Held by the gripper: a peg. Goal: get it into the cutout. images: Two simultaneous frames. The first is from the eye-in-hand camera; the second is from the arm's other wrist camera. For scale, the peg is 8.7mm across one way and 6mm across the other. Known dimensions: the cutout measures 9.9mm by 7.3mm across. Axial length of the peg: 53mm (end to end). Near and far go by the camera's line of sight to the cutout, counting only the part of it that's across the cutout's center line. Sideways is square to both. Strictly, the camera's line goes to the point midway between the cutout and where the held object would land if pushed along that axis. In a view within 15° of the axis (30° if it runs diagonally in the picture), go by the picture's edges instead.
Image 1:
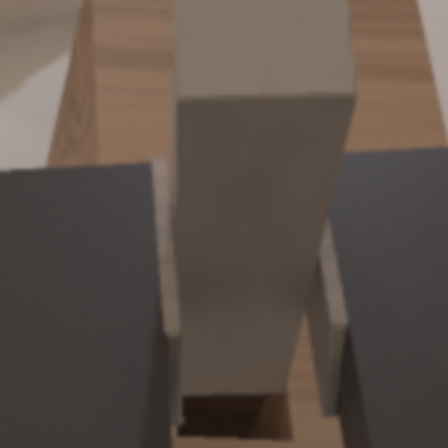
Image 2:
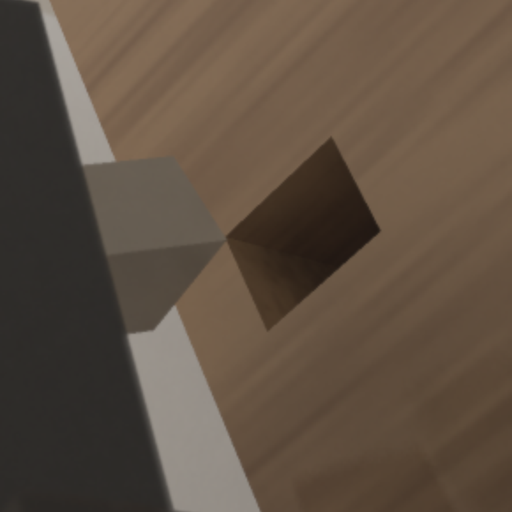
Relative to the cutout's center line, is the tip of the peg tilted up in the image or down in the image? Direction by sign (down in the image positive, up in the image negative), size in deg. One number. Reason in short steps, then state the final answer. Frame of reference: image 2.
Tip at (165, 243)
10 mm back along its center line: (25, 261)
If it were straight, that would be at (30, 208)
The difference has a component of 51.9 px down in the image
At about 18.03 px/mm, that's 51.9 / 18.03 = 2.9 mm
Its tail end leans asin(2.9 / 10) = 17° that way, so its tip points up in the image
So: -17

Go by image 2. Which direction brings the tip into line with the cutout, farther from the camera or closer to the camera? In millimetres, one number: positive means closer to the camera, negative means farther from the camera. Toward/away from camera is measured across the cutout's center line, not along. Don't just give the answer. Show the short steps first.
Image 2: tip at (165, 243), cutout at (299, 234)
Image 1: tip at (227, 357), cutout at (231, 399)
Let g be the gap along the axis, d the offset away from image 2's camera, and s the offset downward in image 2
s ≈ 2.6 mm
In image 2 it looks 6.9 mm out along the axis: 0.71 g + 0.7 d - 0.01 s = 6.9
In image 1 it looks -1.7 mm across the axis (right is positive): -0.93 d - 0.36 s = -1.7
Solving: g = 8.9 mm, d = 0.8 mm
So: 0.8

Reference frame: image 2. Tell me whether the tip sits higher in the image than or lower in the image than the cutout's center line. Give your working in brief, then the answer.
Tip at (165, 243), cutout at (299, 234)
Gap along the axis ≈ 8.9 mm
Pushed straight in, it lands at (278, 272)
Its miss has a component of 42.9 px down in the image
Scale that way ≈ 16.78 px/mm
Offset = 42.9 / 16.78 = 2.6 mm
So: lower
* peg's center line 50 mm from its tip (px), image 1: (259, 72)
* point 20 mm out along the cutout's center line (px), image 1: (290, 273)
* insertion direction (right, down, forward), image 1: [-0.17, 0.65, 0.74]
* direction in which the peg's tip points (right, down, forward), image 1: [0.03, 0.48, 0.88]
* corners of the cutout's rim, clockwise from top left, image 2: (224, 236), (331, 135), (381, 231), (267, 332)
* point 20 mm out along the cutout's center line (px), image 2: (35, 162)
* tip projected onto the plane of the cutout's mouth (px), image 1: (203, 409)

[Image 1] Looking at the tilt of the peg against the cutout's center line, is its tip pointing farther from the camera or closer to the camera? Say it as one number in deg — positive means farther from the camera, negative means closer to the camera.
16

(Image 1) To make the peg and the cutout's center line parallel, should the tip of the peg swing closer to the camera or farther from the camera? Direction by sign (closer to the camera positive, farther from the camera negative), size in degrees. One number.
16
